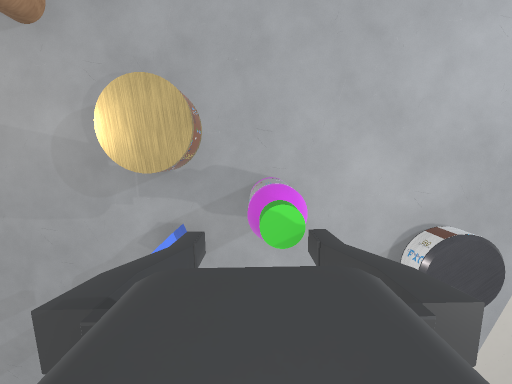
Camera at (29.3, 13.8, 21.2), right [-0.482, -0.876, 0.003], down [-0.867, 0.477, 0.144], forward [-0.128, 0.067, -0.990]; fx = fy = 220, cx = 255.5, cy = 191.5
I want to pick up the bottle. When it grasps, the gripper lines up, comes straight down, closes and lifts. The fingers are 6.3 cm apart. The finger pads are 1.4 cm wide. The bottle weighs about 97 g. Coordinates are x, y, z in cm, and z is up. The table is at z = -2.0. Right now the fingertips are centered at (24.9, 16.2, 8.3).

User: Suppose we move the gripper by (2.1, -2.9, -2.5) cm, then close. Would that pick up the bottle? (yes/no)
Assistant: no
